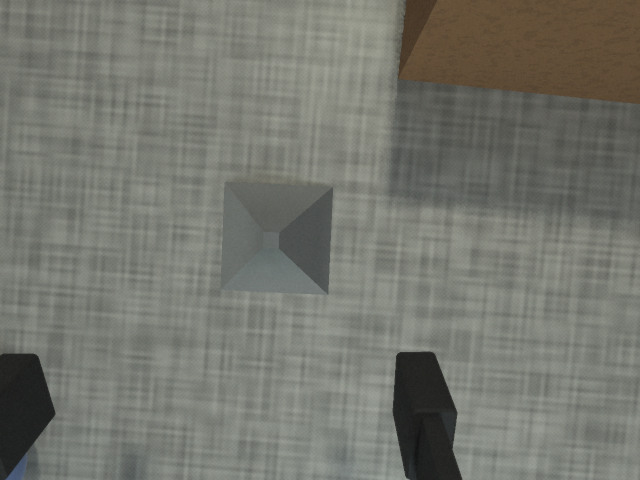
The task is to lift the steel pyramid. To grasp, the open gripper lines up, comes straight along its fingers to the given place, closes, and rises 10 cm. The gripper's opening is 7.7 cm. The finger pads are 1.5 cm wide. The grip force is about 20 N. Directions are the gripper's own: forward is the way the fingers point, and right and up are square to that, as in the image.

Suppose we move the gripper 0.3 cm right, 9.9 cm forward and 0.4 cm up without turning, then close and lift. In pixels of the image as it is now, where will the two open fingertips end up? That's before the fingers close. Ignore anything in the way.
(186, 220) and (366, 218)

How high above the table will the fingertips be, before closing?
1.5 cm

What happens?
It slips out of the fingers as they lift.

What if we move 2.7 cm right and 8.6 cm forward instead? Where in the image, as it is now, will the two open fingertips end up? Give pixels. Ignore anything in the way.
(238, 239) and (428, 238)

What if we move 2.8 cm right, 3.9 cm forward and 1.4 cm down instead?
(219, 337) and (463, 336)
